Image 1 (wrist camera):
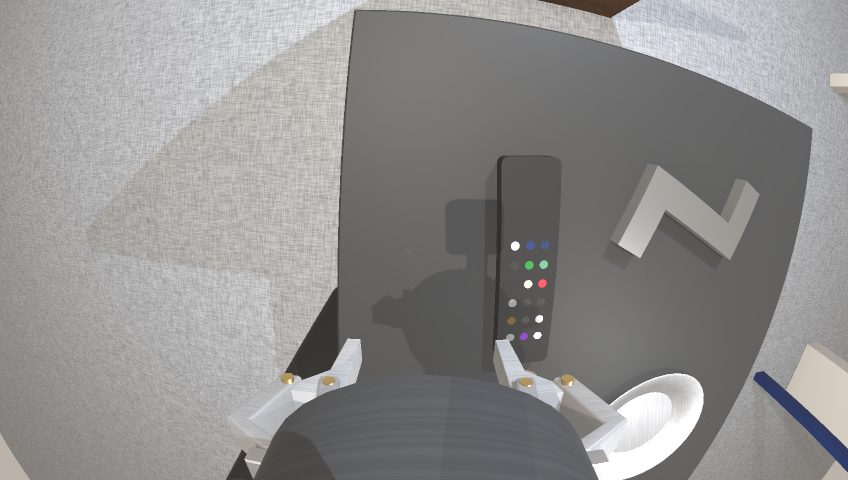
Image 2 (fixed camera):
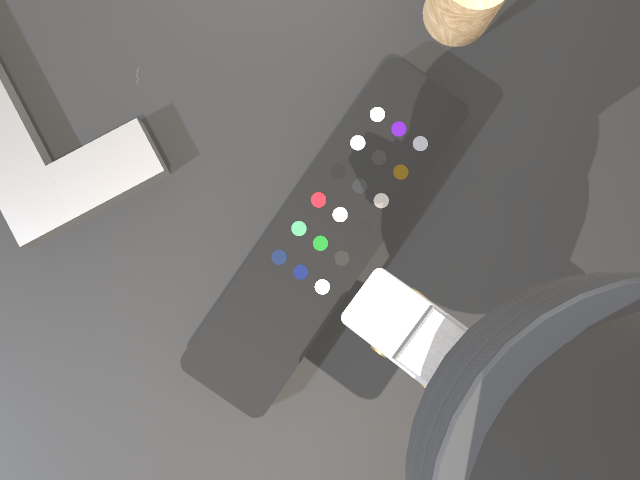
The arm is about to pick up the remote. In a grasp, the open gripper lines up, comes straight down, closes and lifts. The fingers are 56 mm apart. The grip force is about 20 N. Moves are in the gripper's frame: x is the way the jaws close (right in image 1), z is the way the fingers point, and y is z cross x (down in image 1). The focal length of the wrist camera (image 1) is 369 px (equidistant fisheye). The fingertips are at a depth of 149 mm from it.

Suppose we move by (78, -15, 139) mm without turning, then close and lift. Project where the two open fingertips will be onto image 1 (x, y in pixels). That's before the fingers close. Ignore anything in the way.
(494, 233) and (562, 234)

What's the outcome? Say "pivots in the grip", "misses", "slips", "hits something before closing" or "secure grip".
secure grip
